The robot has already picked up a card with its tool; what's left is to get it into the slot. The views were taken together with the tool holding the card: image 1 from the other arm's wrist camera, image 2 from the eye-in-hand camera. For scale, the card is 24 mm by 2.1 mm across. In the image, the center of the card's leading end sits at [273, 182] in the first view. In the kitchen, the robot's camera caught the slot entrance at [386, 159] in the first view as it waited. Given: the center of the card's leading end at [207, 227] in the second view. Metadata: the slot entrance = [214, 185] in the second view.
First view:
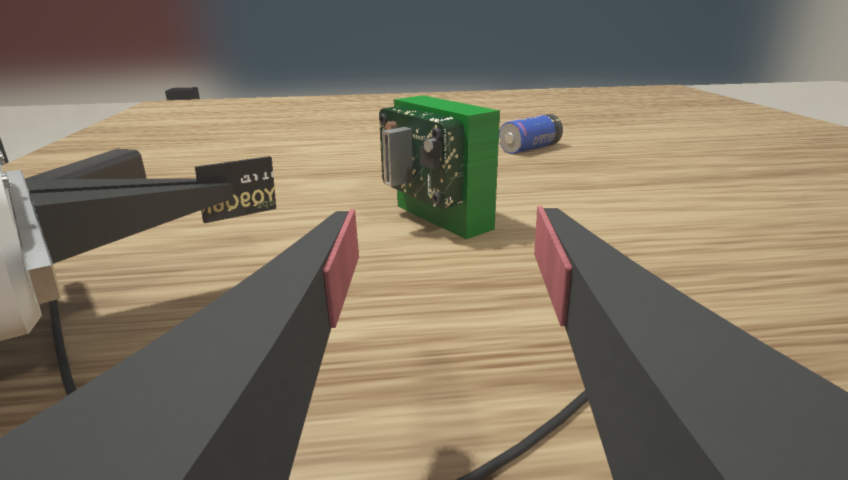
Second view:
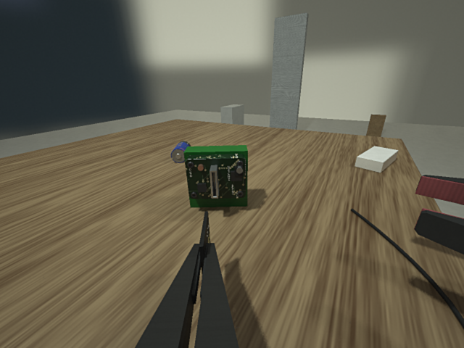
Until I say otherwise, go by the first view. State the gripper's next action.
It's lined up and straight, so slide it straight in.
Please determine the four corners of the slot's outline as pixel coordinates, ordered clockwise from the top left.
[384, 134], [387, 135], [389, 183], [386, 181]
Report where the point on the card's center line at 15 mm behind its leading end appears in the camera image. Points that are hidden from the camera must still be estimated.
[240, 188]
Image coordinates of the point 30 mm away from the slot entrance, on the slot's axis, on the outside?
[334, 170]
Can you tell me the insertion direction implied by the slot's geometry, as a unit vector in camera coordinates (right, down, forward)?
[0.80, -0.26, 0.55]
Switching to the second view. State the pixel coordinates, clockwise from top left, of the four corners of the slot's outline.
[211, 172], [214, 172], [216, 196], [213, 196]
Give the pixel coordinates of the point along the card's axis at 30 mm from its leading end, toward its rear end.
[203, 261]
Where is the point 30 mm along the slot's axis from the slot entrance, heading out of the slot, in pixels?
[211, 202]
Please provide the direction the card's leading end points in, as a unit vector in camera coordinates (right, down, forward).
[-0.03, -0.37, 0.93]
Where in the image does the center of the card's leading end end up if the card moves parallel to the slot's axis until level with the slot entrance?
[214, 185]
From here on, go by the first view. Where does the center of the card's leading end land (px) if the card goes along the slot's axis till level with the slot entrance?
[386, 159]
